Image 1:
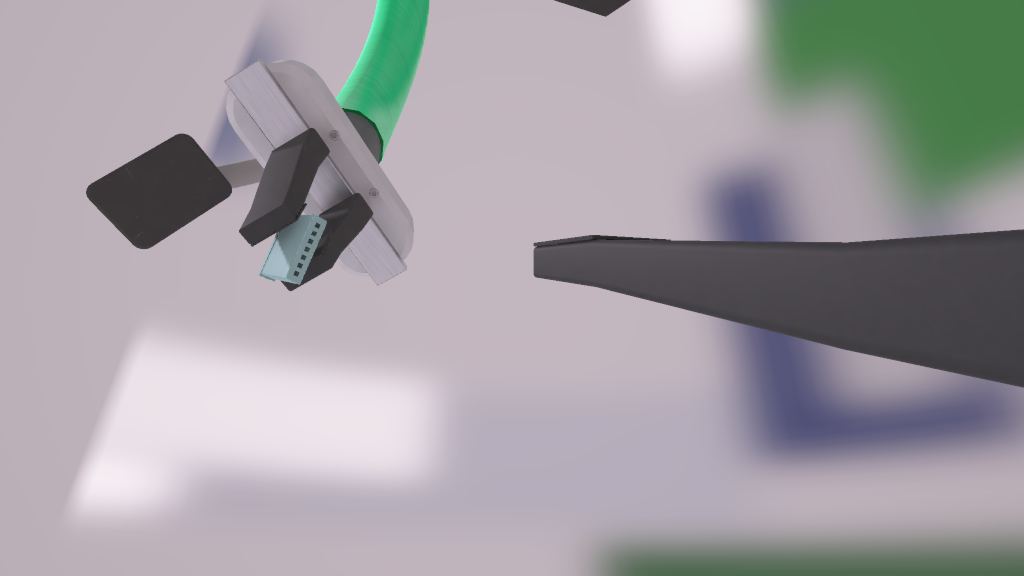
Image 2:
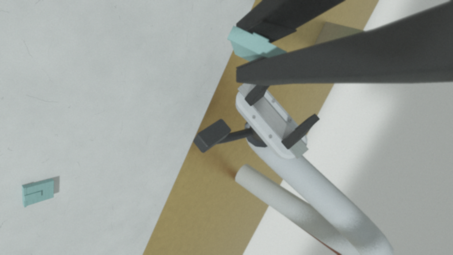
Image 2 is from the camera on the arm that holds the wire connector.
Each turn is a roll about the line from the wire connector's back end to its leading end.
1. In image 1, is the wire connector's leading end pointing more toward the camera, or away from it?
toward

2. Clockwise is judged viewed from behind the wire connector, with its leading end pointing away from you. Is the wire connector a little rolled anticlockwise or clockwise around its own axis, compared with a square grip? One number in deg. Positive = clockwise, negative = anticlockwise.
28.0

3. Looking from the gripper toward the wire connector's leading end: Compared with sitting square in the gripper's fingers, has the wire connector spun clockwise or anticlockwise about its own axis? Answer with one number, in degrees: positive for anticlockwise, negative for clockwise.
-28.0
